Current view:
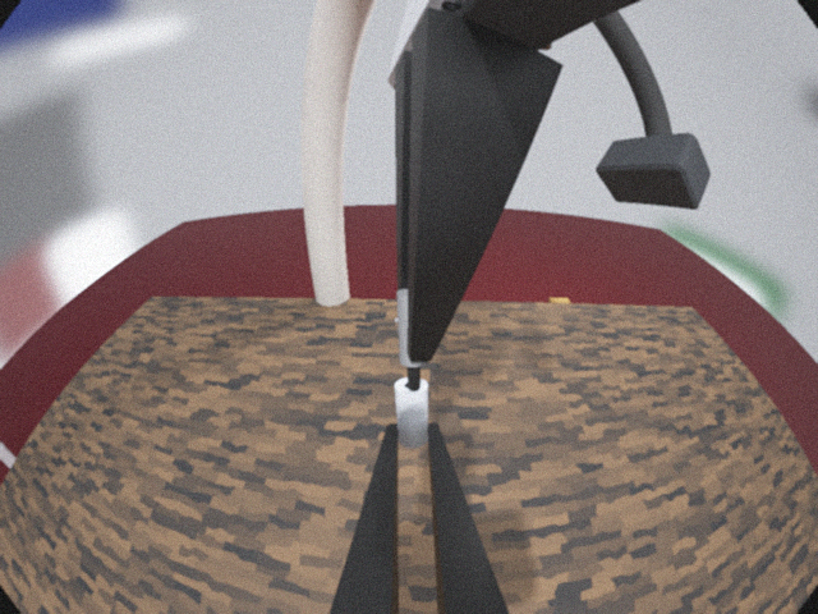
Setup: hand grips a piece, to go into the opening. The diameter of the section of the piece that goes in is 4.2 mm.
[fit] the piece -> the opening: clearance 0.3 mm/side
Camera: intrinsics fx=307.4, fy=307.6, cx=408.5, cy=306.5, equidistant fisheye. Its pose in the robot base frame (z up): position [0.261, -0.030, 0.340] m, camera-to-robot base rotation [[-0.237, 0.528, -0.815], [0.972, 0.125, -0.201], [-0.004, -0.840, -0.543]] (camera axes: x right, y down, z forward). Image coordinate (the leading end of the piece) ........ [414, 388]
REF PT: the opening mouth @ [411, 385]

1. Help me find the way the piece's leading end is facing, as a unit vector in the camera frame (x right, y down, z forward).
[0.03, 0.96, 0.28]
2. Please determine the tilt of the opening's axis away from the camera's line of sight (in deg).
59
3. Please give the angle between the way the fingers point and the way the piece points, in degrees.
12
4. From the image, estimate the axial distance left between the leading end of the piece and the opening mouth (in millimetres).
0.6
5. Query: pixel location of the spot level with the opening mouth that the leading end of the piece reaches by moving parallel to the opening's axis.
[414, 390]
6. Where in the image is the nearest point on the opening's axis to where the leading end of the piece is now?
[411, 383]
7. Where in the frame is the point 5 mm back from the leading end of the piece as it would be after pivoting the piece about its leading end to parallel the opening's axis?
[413, 374]
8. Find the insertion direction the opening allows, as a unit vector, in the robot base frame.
[0.27, 0.09, -0.96]
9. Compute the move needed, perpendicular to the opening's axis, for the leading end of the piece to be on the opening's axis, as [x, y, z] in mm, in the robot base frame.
[-2.6, -1.6, -0.9]
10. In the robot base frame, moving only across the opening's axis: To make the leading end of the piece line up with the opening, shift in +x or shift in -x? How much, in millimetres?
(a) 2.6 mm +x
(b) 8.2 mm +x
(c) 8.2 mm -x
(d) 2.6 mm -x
d
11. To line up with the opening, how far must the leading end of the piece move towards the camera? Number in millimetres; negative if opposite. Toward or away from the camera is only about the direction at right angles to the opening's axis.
-3.0
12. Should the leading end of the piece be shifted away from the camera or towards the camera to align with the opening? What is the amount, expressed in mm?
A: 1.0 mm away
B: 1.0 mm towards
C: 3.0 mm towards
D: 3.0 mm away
D
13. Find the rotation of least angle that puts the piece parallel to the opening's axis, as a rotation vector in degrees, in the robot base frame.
[0, 0, 0]
